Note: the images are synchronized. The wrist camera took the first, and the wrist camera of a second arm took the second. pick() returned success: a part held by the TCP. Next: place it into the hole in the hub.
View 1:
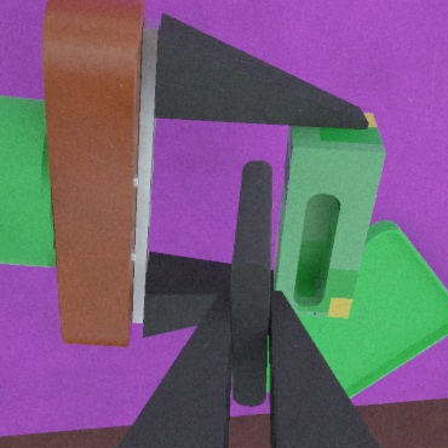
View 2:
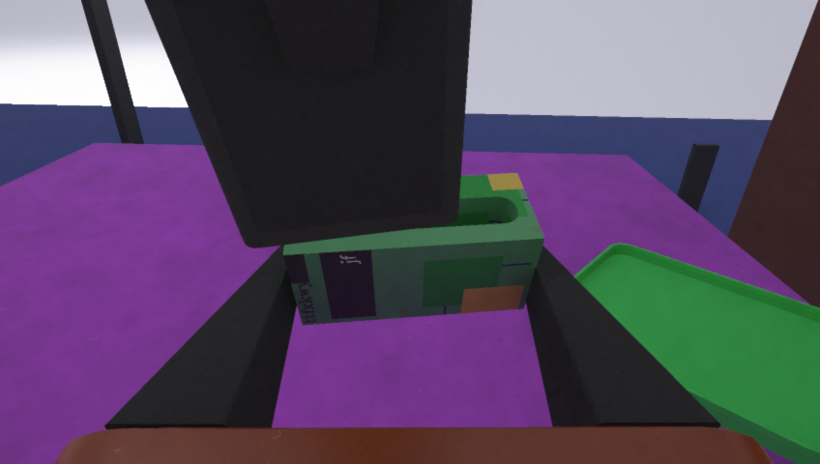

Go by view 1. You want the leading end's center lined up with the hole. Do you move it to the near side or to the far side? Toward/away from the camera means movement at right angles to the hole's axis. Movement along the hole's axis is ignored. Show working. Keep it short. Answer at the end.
View 1: leading end at (256, 229), hole at (315, 254)
View 2: leading end at (352, 223), hole at (431, 213)
Let g be the gap along the axis, d the offset away from view 1's camera, and s the offset to the right in view 1
s ≈ -21.8 mm
In view 1 it looks -10.9 mm out along the axis: 0.58 g + 0.81 d + 0.06 s = -10.9
In view 2 it looks -19.3 mm across the axis (right is positive): 0.96 d - 0.29 s = -19.3
Solving: g = 20.7 mm, d = -26.7 mm
=> far side

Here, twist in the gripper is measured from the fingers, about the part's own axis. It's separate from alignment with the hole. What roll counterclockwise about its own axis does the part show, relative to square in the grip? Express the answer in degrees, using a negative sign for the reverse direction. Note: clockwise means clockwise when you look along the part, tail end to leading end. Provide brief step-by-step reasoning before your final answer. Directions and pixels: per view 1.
Across its leading end, its midline runs from (242, 229) to (270, 229)
Square in the fingers, that would run from (242, 229) to (270, 229)
So it's rolled about 0°
=> 0

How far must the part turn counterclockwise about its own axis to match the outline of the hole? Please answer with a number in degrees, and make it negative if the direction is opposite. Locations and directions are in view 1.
-3

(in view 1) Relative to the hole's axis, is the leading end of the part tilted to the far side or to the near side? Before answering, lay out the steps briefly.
Leading end at (256, 229)
50 mm back along its center line: (251, 319)
If it were straight, that would be at (252, 324)
The difference has a component of 4.6 px to the near side
At about 2.62 px/mm, that's 4.6 / 2.62 = 1.8 mm
Its tail end leans asin(1.8 / 50) = 2° that way, so its leading end points to the far side
=> far side

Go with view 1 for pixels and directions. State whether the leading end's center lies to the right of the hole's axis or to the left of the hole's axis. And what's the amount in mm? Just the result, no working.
21.8 mm left

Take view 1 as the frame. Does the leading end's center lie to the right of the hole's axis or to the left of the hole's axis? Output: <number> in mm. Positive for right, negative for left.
-21.8
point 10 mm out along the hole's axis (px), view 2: (433, 189)
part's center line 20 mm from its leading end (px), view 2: (341, 155)
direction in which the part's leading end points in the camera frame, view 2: [0.03, 0.70, 0.72]
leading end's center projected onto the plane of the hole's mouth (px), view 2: (358, 278)
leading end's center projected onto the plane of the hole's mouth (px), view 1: (257, 199)
